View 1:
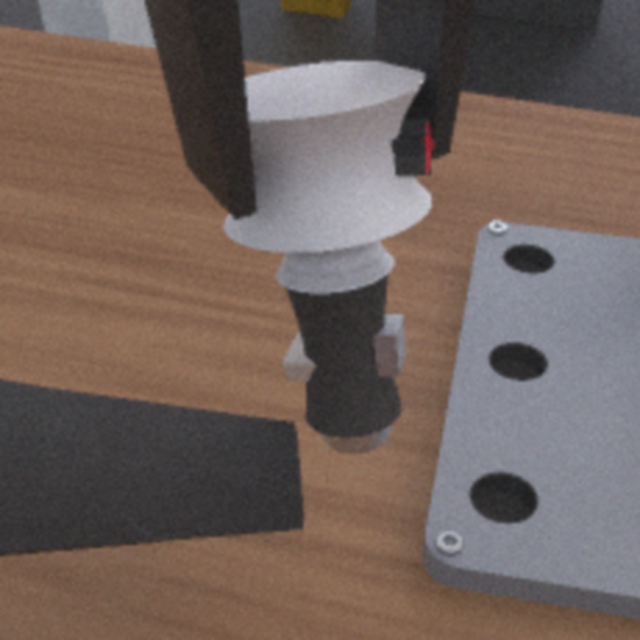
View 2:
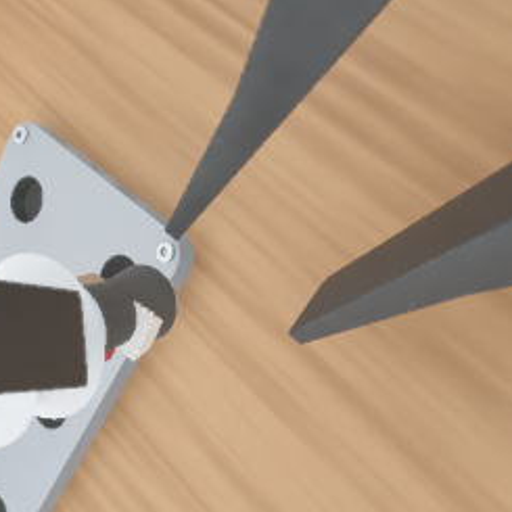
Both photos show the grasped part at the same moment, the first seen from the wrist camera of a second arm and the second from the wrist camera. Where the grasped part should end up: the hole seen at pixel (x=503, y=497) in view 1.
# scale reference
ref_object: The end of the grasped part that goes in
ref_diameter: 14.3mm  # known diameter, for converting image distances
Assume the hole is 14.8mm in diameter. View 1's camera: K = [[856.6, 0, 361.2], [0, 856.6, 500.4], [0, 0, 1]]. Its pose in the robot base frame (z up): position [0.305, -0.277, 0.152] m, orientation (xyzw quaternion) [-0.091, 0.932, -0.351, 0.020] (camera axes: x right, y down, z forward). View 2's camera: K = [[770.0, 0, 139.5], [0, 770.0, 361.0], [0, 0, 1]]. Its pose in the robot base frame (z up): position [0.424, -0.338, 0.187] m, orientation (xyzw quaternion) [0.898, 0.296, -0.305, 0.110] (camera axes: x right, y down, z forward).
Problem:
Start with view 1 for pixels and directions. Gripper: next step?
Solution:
Tilt the grasped part's back end 9 degrees to the right and 10 degrees nearer to the camera, pivoting on its tip. Shift the grasped part 32.2 mm to the right and 12.3 mm further from the camera. Then slide it straight in.
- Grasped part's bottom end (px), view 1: [357, 436]
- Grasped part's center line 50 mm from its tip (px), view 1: [323, 178]
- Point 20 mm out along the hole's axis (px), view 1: [518, 433]
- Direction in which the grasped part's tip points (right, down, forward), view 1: [0.11, 0.78, 0.61]
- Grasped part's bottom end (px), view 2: [157, 298]
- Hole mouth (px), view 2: [118, 280]
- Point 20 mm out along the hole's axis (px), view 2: [73, 275]
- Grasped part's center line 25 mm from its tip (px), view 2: [96, 318]
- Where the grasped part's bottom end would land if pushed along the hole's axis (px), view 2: [212, 302]
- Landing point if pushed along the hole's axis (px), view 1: [354, 519]
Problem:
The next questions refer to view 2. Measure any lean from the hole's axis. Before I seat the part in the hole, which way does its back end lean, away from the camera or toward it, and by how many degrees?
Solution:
Toward the camera, by 4 degrees.
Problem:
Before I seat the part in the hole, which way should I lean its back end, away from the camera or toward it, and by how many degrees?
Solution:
Away from the camera, by 4 degrees.
